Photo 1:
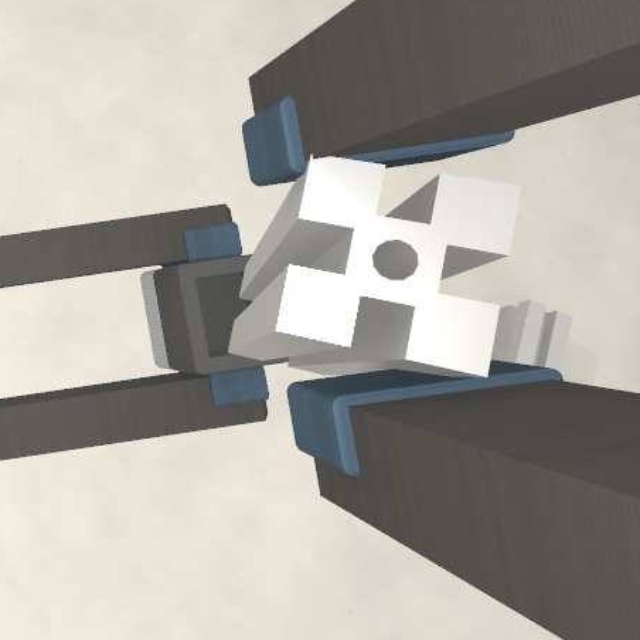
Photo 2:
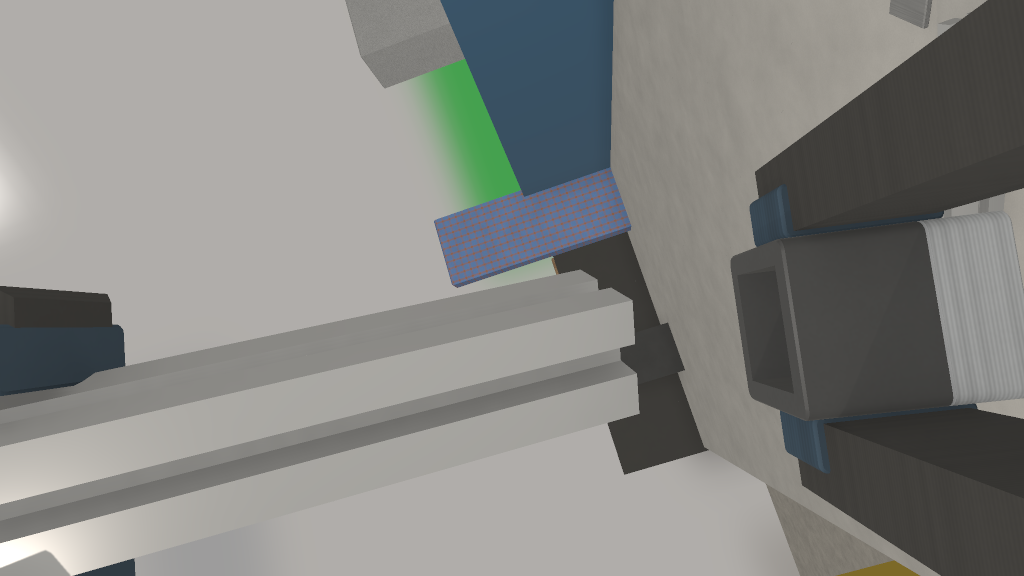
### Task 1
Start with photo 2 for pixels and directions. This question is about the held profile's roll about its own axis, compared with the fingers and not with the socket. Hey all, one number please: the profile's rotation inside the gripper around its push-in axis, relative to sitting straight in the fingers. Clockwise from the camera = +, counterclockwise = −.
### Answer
20.4°
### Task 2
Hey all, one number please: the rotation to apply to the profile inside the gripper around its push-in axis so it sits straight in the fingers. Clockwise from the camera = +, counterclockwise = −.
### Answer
-20.4°
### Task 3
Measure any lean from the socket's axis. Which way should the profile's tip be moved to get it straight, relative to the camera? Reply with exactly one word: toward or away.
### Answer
toward
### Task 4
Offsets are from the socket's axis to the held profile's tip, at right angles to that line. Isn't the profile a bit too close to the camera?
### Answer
Yes
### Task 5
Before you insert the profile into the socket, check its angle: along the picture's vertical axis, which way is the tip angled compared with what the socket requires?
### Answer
Up
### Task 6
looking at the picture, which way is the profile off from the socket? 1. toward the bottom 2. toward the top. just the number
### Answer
2
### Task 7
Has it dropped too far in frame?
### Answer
No
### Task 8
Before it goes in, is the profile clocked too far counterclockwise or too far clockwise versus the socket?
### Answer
clockwise
